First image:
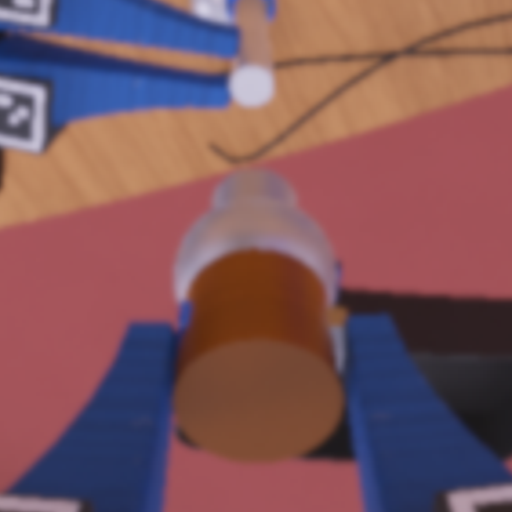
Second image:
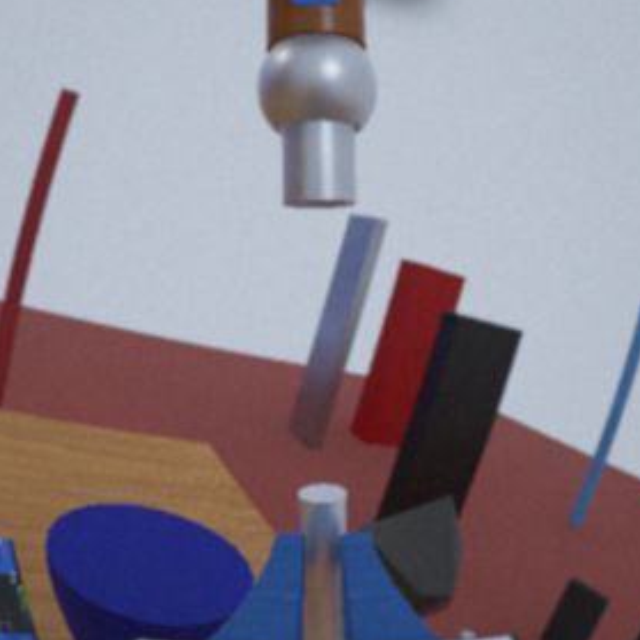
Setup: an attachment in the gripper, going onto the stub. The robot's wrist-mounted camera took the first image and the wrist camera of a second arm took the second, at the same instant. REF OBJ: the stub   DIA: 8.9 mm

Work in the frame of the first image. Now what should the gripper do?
It's lined up and straight, so slide it straight on.
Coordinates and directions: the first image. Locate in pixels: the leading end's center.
[254, 204]
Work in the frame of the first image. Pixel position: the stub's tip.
[252, 86]
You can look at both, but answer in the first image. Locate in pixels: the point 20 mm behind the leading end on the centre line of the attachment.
[255, 271]
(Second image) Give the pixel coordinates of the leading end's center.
[319, 205]
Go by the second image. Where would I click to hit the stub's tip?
[322, 493]
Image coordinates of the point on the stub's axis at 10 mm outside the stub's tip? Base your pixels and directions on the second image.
[321, 443]
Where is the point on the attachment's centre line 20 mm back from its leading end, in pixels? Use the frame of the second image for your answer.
[317, 96]
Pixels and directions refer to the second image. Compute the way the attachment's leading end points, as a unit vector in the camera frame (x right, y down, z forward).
[0.02, 1.00, -0.01]
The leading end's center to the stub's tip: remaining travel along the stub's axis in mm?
53.1 mm
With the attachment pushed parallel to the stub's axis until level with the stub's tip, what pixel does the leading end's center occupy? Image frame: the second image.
[323, 493]
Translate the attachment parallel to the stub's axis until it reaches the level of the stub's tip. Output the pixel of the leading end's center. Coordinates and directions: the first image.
[251, 87]
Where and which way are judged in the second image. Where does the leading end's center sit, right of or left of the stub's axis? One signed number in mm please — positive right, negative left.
0.2
